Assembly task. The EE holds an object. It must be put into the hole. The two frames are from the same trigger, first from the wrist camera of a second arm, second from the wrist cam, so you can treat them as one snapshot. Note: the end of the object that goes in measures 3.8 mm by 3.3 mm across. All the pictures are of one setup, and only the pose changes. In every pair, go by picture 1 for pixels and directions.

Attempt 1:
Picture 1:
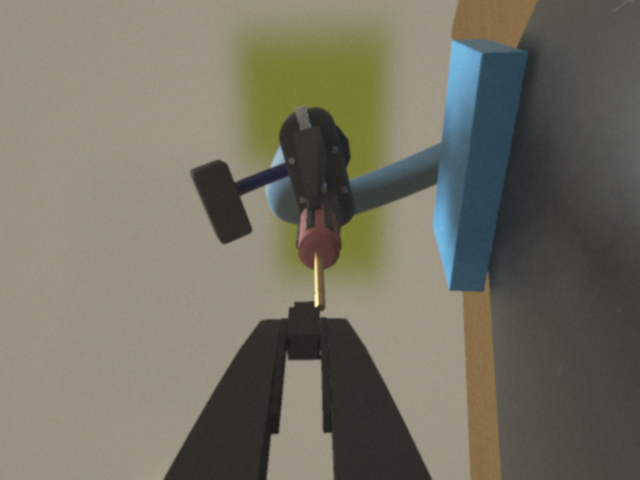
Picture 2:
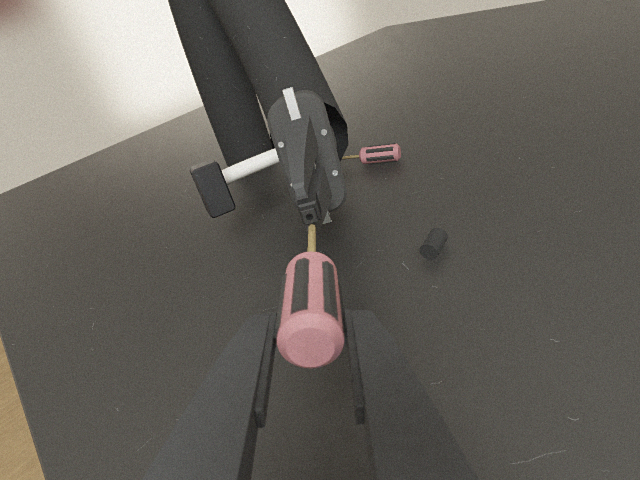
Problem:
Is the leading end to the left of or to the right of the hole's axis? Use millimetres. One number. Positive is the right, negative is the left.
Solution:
5.8
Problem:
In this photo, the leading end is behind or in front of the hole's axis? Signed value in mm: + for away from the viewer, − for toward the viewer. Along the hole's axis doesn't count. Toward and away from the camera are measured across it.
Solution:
-0.4
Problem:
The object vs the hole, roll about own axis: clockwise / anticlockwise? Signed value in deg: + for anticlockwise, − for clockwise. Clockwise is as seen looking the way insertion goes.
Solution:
-3
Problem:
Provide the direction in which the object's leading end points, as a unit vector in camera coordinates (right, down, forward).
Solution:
[0.01, 0.39, -0.92]

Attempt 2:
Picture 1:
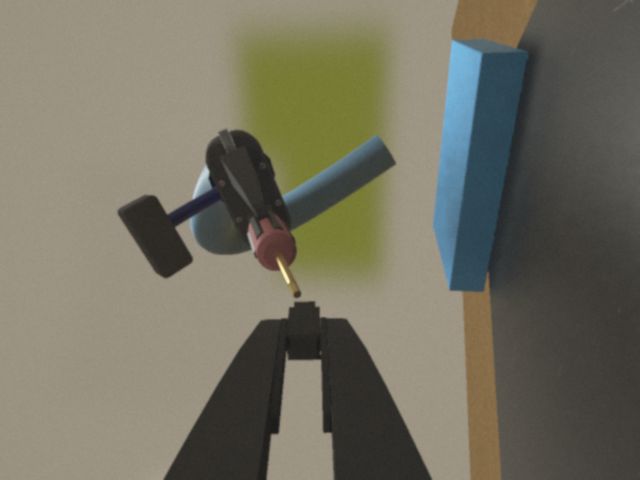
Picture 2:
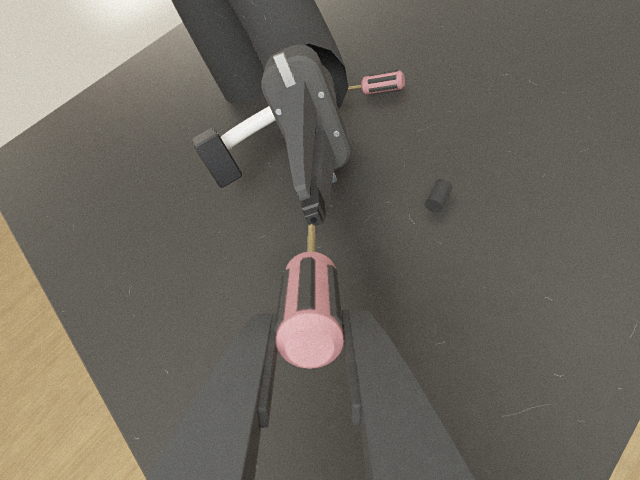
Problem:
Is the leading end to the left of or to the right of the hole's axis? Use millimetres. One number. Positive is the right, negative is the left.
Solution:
-3.3
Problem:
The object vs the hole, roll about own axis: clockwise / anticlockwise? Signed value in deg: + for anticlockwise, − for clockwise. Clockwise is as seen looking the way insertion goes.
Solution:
-23
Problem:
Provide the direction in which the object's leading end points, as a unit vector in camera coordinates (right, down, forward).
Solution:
[0.25, 0.30, -0.92]
